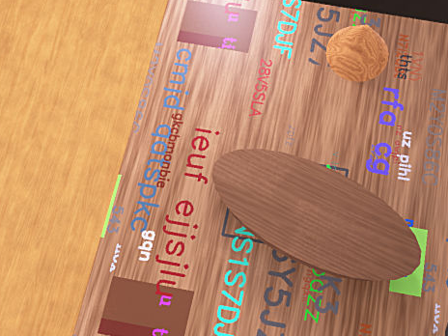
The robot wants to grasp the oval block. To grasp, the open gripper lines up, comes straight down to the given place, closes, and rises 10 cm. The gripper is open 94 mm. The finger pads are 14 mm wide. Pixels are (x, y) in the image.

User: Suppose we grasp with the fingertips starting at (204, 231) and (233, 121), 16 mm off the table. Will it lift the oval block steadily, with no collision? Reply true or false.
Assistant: false
